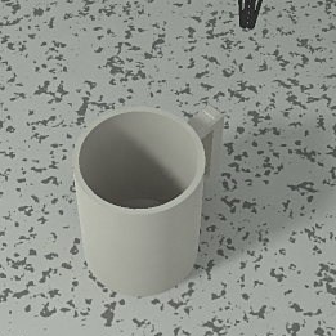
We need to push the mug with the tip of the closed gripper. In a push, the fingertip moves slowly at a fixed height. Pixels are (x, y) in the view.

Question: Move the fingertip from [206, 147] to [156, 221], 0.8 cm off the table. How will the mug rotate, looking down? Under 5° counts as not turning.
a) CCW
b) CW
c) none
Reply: c
